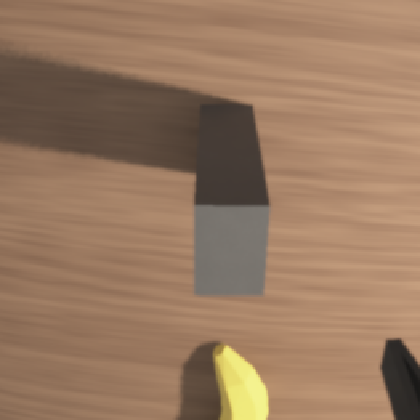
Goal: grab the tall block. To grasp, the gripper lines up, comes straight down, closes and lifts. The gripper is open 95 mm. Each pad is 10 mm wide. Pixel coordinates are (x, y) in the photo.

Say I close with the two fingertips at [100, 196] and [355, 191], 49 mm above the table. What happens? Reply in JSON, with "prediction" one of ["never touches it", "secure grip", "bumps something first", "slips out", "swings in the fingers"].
{"prediction": "secure grip"}
